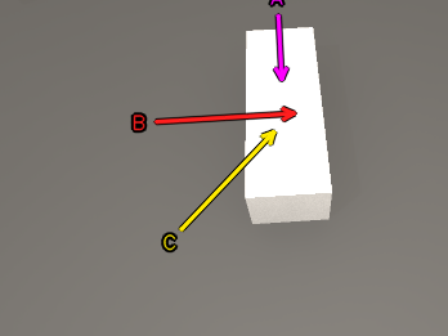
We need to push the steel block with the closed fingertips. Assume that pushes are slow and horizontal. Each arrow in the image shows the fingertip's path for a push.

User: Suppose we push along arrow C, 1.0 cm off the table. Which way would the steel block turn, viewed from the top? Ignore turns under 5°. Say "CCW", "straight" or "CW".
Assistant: CCW
